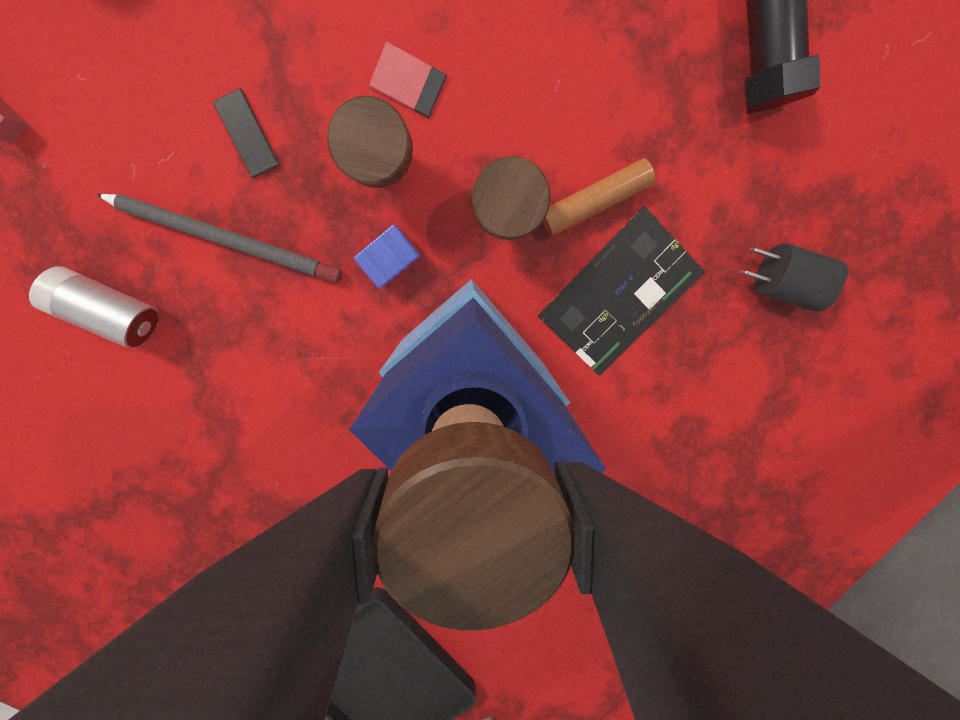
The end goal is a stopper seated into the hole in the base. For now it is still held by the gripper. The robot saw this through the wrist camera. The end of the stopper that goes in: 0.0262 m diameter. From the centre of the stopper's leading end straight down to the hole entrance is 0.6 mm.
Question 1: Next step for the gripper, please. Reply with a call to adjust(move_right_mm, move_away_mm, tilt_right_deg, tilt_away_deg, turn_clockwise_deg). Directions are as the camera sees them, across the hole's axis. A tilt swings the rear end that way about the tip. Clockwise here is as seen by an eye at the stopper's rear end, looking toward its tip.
adjust(1.5, -1.2, -1, -2, 0)
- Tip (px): (468,438)
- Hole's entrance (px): (473,433)
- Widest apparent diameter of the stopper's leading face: 74 px
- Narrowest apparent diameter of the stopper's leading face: 67 px
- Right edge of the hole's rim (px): (522,432)
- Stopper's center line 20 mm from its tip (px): (470,476)
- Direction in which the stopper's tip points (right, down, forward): [-0.05, -0.27, 0.96]
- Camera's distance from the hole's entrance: 12.9 cm
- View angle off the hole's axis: 23°
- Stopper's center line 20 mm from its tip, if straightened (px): (468,473)
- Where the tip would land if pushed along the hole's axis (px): (468,438)
